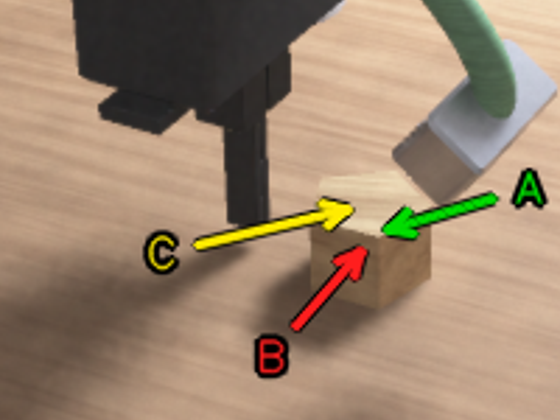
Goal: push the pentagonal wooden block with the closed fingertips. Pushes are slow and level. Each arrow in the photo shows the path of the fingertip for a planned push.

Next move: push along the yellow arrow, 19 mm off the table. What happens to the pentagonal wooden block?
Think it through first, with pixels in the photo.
The push goes from (198, 245) to (346, 209).
In the photo, it goes mostly right.
The center of mass is at (367, 237). Projected to the push's height, it's at (367, 227).
The push's line passes above the center of mass.
Pushing right, above the center of mass, turns it clockwise.
Answer: It slides, and turns clockwise by about 30° (seen from above).
